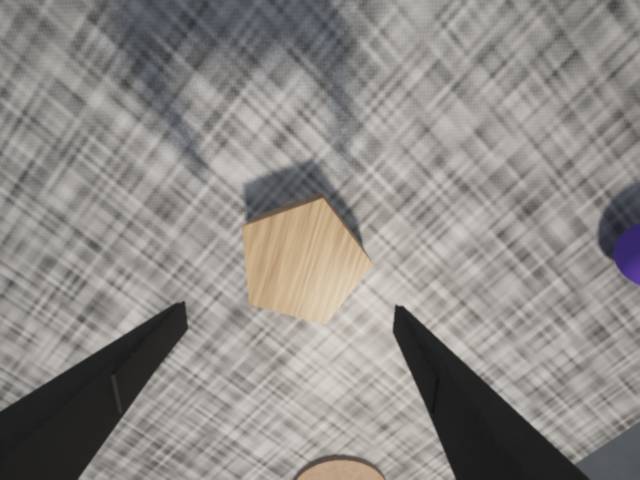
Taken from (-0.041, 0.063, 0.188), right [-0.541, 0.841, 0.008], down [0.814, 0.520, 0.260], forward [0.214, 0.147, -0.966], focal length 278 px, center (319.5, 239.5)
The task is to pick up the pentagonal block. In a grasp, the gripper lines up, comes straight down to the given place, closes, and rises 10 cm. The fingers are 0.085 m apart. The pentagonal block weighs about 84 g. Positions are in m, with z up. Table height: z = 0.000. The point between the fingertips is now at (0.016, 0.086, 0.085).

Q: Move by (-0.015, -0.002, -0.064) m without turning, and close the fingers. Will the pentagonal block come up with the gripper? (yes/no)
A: yes
